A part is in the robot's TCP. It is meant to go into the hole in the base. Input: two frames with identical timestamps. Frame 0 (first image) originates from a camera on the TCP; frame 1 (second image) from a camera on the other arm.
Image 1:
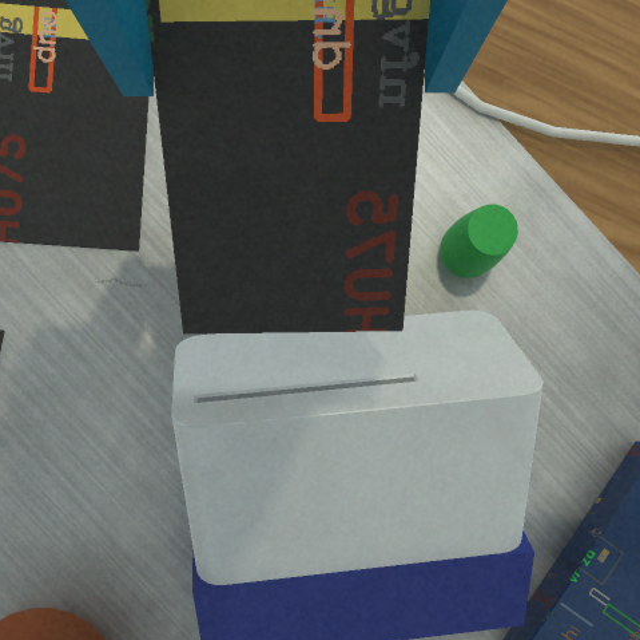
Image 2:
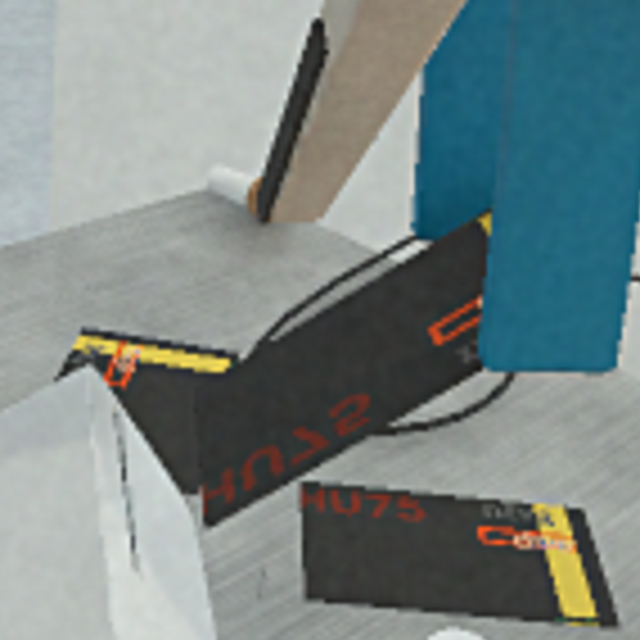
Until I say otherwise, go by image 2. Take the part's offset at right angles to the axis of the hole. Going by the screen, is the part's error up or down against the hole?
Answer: The error is down on the screen.
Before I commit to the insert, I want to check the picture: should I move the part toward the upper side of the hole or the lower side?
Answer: Move it toward the upper side in the picture.
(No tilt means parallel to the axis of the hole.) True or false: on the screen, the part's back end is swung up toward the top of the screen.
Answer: True
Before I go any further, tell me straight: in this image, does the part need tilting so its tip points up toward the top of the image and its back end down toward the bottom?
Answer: Yes
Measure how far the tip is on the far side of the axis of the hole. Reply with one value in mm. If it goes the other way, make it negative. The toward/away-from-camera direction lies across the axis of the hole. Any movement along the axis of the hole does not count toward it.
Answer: 3
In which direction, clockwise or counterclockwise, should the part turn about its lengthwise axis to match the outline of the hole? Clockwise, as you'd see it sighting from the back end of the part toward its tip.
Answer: counterclockwise
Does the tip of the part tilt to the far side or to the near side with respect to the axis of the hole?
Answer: far side
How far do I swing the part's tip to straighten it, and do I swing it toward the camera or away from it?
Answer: 4°, toward the camera
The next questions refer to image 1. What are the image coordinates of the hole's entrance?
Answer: x=306, y=387
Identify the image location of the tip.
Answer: x=293, y=332
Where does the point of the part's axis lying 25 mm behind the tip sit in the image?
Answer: x=291, y=237
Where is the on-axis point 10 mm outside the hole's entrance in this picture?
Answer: x=304, y=353
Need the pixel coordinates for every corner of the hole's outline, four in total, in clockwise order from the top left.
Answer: x=196, y=396, x=413, y=374, x=415, y=380, x=196, y=401
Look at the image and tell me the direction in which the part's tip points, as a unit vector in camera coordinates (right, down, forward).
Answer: [0.01, 0.80, 0.60]
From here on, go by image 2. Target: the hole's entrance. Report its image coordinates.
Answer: x=127, y=485
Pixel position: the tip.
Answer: x=198, y=453
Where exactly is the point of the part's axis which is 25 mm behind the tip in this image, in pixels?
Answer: x=308, y=389
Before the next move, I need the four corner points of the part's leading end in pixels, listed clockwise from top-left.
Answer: x=192, y=392, x=194, y=395, x=205, y=526, x=203, y=523
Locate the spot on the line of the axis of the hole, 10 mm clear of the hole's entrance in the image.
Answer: x=172, y=462
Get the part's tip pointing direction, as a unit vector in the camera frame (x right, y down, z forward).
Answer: [-0.79, 0.49, 0.35]
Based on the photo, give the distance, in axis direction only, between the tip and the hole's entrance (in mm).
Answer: 15
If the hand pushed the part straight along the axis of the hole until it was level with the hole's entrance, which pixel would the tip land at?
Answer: x=133, y=487
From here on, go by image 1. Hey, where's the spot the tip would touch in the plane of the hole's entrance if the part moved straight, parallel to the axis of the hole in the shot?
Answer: x=296, y=383
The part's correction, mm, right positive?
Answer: 3 mm
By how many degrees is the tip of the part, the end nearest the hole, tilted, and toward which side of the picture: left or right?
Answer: 2° to the left
